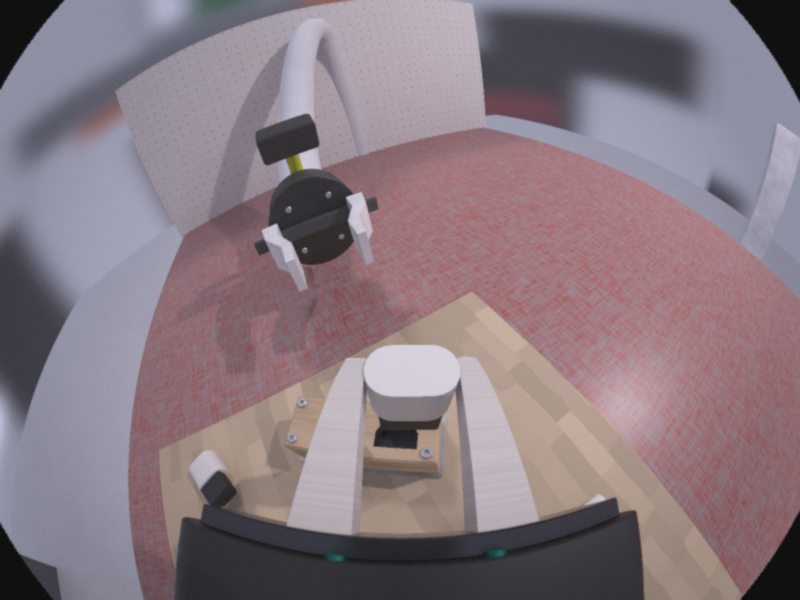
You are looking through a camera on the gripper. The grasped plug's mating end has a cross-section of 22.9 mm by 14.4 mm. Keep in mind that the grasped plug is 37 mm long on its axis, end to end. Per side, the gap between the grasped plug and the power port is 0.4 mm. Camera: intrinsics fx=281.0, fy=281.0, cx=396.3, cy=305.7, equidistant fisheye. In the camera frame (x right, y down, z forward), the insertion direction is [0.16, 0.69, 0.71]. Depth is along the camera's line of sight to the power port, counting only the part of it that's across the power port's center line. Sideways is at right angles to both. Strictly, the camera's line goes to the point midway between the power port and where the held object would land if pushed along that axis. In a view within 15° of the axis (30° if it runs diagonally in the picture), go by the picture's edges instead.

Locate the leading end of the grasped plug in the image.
[409, 414]
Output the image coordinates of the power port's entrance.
[396, 435]
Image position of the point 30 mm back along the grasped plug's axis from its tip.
[411, 380]
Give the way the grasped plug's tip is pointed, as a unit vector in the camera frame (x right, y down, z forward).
[0.01, 0.69, 0.72]
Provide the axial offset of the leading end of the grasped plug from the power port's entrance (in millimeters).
36.8 mm
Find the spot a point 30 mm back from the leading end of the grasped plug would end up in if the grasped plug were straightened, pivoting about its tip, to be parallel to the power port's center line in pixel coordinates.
[397, 380]
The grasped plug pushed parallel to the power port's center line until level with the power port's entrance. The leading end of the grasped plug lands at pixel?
[418, 439]
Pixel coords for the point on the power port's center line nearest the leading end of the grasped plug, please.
[381, 409]
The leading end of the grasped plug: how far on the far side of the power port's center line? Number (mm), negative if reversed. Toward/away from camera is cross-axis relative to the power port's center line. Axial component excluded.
-7.3
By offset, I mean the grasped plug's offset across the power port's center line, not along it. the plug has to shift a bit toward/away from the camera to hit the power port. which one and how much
away, 7.3 mm
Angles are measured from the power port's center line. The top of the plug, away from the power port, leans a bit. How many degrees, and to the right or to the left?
8° to the right
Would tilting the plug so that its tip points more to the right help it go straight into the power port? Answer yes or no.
yes
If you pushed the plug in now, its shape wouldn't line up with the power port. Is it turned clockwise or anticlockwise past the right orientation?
It's turned anticlockwise past it.
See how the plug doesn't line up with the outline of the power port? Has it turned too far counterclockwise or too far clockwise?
counterclockwise
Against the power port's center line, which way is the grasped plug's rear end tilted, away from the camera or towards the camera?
towards
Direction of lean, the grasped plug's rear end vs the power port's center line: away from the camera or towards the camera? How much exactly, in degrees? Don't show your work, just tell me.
towards, 4°
